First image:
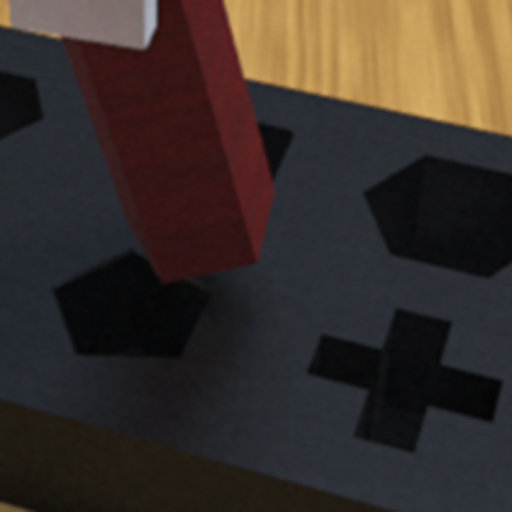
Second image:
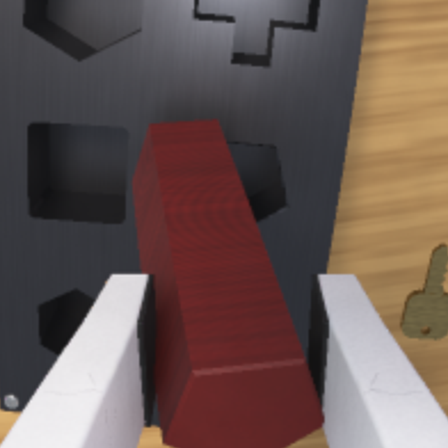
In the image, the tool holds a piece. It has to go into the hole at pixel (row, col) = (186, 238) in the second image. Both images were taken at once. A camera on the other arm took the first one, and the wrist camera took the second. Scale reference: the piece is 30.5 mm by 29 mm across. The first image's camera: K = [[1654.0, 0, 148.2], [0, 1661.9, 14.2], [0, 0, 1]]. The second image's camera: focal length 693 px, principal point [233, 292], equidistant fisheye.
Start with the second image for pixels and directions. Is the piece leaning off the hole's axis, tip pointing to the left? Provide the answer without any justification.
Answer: Yes

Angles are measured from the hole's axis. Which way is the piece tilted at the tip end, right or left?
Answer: Left

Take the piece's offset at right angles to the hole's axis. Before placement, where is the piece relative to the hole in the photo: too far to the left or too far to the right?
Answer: It's too far to the left.

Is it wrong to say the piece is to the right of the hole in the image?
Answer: Yes

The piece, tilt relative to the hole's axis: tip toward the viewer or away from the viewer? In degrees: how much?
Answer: Toward, 11°

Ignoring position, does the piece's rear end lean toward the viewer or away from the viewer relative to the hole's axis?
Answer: Away

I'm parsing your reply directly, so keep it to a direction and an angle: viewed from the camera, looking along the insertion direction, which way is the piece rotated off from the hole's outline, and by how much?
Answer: counterclockwise 5°

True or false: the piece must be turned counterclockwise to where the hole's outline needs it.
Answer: False

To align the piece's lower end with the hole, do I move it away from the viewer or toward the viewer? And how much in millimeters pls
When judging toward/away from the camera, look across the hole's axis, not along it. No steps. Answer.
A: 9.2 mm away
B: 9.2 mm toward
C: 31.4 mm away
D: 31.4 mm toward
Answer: A

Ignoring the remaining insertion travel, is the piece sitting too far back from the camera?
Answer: No.
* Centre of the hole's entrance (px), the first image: [130, 305]
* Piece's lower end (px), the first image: [203, 226]
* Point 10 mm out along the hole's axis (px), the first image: [131, 267]
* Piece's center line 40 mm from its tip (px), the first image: [158, 83]
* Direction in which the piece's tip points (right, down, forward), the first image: [0.23, 0.74, 0.64]
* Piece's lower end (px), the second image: [184, 161]
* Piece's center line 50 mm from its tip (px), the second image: [209, 264]
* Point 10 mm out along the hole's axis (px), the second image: [238, 197]
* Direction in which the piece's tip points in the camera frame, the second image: [-0.17, -0.62, 0.77]
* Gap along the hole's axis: 9.9 mm
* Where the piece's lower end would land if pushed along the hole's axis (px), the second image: [186, 152]
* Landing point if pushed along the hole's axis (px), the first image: [202, 263]

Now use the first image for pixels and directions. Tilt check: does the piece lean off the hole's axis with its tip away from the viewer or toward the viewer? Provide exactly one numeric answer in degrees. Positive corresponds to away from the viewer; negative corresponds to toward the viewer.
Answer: +7

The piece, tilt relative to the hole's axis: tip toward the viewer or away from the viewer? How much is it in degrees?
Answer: Away, 7°
